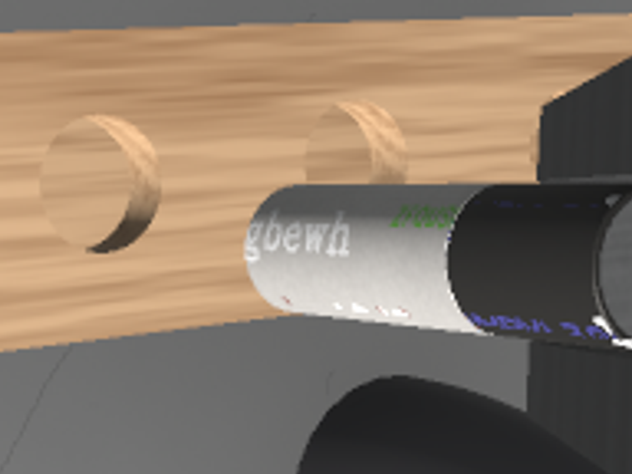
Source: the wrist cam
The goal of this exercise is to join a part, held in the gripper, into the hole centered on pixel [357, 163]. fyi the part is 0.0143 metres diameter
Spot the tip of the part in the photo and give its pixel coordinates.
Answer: (296, 248)

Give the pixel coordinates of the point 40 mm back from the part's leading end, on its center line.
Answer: (567, 262)

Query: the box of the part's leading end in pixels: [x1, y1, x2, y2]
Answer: [243, 185, 347, 311]

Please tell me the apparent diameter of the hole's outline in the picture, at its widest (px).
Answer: 128 px

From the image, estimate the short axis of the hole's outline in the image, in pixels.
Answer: 102 px

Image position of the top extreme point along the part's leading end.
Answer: (296, 184)

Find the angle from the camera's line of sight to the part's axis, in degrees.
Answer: 36°

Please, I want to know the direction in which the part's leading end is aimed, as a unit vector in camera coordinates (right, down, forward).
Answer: [-0.43, -0.01, 0.90]

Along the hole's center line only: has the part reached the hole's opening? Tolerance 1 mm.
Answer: no

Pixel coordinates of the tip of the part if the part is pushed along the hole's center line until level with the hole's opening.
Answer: (241, 245)

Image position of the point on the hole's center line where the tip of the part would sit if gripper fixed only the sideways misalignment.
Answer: (415, 162)

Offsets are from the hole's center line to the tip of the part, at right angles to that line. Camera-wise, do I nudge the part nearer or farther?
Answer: farther

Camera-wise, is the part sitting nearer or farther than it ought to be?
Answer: nearer

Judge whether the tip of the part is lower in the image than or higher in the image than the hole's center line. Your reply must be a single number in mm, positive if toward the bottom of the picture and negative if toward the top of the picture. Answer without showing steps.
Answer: +10

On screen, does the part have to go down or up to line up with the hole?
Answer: Up

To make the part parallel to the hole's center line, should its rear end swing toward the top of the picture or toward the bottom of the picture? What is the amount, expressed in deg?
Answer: 0°
